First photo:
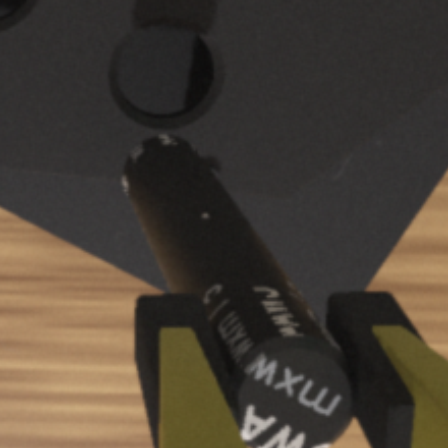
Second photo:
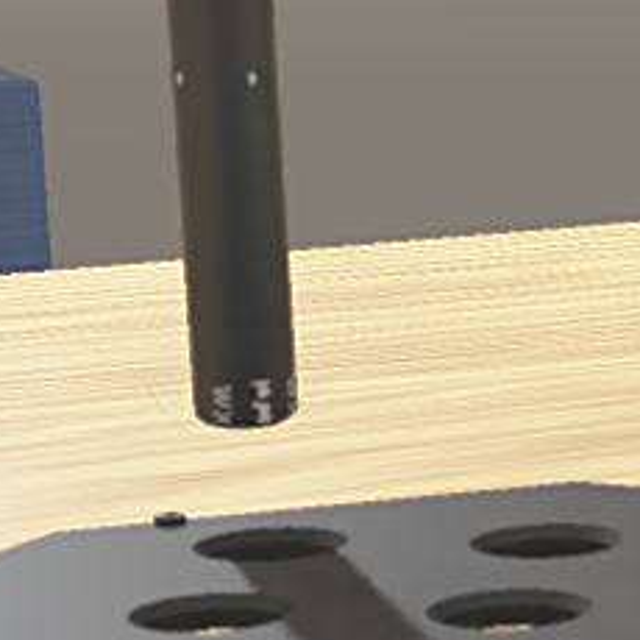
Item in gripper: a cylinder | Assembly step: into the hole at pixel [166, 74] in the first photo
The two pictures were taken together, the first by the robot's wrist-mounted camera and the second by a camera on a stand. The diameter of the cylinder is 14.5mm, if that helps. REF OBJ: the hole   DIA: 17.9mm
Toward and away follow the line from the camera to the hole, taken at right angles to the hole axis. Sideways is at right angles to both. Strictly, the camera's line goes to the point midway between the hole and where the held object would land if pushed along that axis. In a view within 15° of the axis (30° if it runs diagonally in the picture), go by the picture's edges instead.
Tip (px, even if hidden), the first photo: (163, 173)
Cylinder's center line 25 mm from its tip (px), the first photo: (186, 214)
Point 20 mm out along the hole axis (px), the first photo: (181, 104)
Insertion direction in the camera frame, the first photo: [0.01, -0.30, 0.95]
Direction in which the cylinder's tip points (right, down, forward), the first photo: [-0.02, -0.23, 0.97]
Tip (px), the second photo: (246, 417)
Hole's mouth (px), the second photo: (270, 544)
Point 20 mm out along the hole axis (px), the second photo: (262, 400)
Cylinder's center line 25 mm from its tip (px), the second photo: (235, 242)
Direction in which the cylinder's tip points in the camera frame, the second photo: [0.00, 0.96, 0.29]
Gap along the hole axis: 0.0150 m
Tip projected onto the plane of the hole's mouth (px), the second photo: (252, 522)
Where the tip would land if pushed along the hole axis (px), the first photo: (153, 147)

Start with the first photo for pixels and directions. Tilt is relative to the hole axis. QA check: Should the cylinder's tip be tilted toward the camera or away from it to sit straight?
The tip should be tilted 3° toward the camera.

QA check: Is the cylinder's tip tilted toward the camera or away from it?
The tip is tilted 3° away from the camera.

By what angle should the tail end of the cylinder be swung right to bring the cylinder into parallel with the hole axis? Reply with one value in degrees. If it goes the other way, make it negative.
-3

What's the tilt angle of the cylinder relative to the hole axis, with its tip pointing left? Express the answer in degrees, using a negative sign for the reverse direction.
+3

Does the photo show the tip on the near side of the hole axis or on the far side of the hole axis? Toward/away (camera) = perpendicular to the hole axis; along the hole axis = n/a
Far side

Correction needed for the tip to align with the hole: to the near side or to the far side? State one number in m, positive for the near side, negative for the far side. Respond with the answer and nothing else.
+0.0121

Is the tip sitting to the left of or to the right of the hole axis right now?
Left

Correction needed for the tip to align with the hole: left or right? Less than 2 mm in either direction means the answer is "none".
Right

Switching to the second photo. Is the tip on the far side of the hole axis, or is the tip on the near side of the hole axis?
Far side

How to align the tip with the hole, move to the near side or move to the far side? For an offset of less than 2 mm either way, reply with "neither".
Near side
